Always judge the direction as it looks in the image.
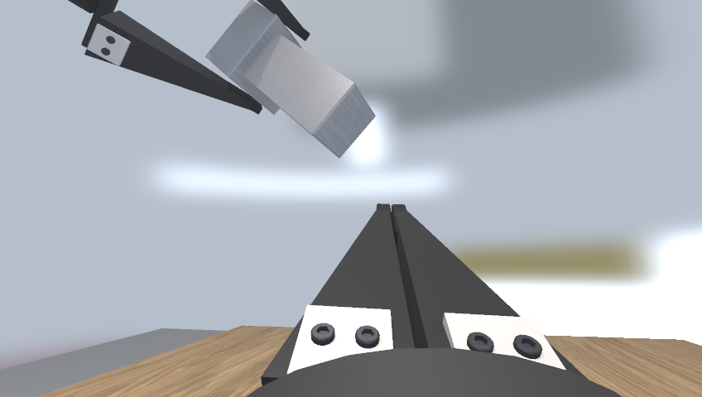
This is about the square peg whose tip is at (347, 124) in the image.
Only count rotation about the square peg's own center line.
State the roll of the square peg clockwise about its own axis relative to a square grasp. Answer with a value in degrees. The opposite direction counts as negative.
13
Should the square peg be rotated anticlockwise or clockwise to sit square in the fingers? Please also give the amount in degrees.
13 degrees anticlockwise
